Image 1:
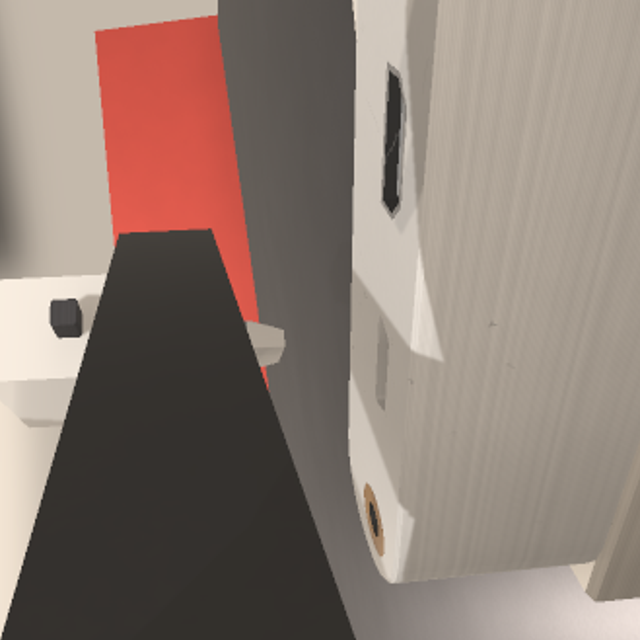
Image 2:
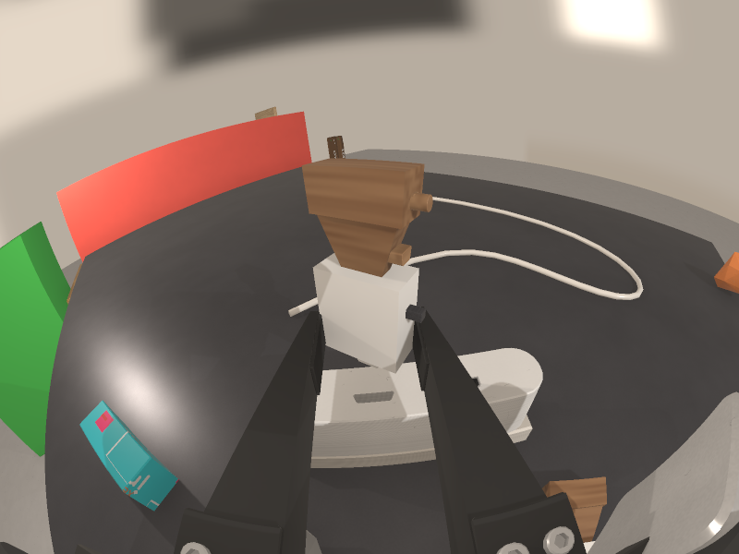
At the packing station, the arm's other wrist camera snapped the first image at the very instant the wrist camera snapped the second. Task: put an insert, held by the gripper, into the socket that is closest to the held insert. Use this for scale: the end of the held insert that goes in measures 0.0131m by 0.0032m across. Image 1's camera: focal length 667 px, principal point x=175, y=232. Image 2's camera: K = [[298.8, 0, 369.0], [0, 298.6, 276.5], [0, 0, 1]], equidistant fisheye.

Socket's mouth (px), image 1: x=381, y=367
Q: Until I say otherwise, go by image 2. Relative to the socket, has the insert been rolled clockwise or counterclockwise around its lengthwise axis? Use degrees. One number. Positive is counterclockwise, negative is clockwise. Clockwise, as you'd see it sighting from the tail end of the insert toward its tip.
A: -32
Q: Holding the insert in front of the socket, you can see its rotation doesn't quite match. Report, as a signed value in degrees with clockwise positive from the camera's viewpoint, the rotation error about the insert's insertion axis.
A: +32 degrees
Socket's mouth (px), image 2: x=373, y=397
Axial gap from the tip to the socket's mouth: 1.13 cm
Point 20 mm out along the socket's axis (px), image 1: x=217, y=386
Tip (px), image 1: x=280, y=347
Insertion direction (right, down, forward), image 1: [0.99, -0.12, -0.03]
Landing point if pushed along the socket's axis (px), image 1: x=368, y=337
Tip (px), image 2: x=369, y=362
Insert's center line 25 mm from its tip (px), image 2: x=366, y=299
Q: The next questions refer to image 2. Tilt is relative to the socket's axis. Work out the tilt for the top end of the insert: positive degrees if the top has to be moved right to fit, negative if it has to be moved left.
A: -5°
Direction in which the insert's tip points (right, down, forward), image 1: [1.00, -0.05, 0.01]
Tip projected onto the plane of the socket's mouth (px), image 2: x=372, y=384
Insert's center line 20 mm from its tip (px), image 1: x=125, y=355
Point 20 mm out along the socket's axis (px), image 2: x=367, y=357
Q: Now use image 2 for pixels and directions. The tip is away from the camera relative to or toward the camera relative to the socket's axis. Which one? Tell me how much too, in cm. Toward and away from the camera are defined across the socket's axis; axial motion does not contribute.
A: 0.59 cm away
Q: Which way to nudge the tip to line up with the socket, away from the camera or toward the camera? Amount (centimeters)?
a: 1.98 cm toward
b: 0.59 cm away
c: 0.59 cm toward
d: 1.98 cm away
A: c
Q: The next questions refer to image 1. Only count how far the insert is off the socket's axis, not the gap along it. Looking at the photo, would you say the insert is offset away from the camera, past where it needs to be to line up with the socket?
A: Yes
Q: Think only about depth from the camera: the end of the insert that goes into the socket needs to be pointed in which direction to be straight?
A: Toward the camera
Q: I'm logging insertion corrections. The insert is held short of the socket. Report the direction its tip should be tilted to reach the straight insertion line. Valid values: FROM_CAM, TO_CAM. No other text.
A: TO_CAM
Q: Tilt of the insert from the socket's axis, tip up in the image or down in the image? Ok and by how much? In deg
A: 4° down
